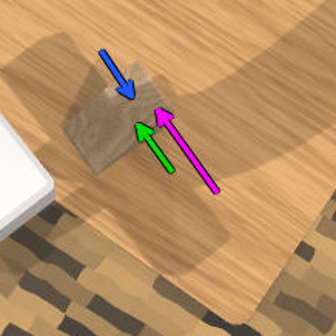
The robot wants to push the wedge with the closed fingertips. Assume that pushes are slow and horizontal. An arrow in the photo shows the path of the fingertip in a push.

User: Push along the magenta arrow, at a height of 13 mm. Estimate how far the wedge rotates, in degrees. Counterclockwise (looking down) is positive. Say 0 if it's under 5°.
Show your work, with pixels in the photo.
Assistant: The push goes from (216, 191) to (158, 110).
In the photo, it goes mostly up.
The center of mass is at (126, 114).
The push's line passes right of the center of mass.
Pushing up, right of the center of mass, turns it counterclockwise.
Answer: 28
